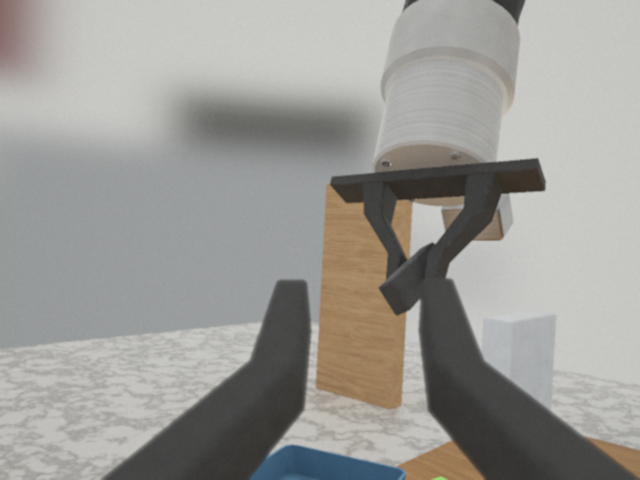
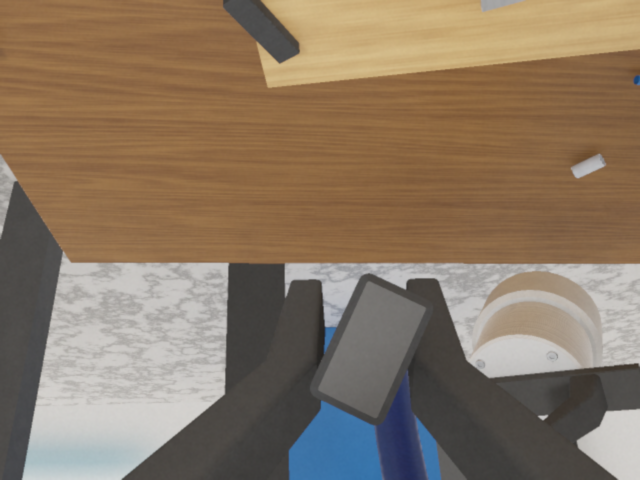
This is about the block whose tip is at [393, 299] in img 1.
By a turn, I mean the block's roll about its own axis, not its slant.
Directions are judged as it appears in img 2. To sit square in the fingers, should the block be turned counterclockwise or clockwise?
counterclockwise

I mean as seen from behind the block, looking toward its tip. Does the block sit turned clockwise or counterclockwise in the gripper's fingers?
clockwise

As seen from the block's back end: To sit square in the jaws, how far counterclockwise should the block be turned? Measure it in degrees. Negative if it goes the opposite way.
25.5

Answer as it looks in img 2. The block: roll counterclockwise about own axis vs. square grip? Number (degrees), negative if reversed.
-25.5
